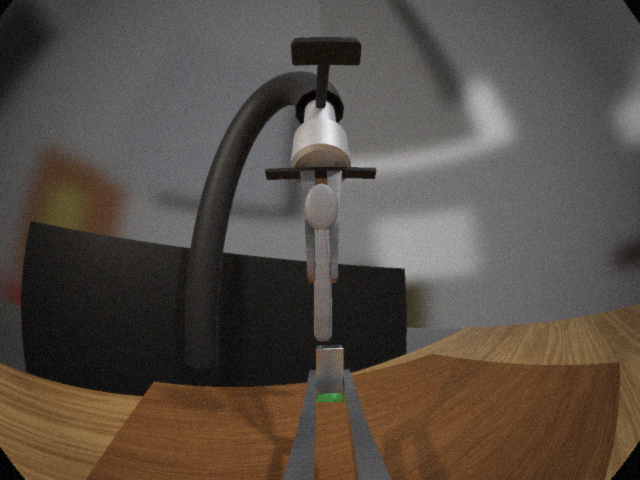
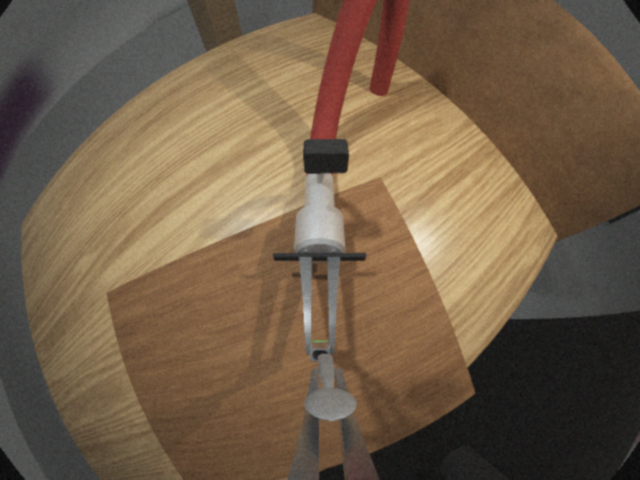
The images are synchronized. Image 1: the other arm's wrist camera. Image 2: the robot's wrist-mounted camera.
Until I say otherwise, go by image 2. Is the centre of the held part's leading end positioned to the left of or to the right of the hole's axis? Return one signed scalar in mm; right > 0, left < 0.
4.7
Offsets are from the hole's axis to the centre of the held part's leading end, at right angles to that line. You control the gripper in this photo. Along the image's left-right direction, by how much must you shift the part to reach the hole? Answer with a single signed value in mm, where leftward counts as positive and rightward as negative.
+4.7 mm
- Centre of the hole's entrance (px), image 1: (329, 346)
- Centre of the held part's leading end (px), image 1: (323, 340)
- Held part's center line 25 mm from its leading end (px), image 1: (322, 308)
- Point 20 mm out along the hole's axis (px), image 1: (329, 321)
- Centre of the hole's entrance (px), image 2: (320, 355)
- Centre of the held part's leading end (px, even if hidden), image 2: (325, 356)
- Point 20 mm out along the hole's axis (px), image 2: (320, 360)
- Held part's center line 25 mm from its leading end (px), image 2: (325, 363)
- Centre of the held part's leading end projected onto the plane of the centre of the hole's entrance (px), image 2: (324, 355)
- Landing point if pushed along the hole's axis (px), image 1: (323, 346)
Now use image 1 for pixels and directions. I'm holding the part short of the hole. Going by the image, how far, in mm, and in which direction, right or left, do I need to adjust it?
4.7 mm, right
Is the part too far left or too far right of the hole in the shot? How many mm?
Left, 4.7 mm
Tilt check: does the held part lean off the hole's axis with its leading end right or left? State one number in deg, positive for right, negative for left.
0
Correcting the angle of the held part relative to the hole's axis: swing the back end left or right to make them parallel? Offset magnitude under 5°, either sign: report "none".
none
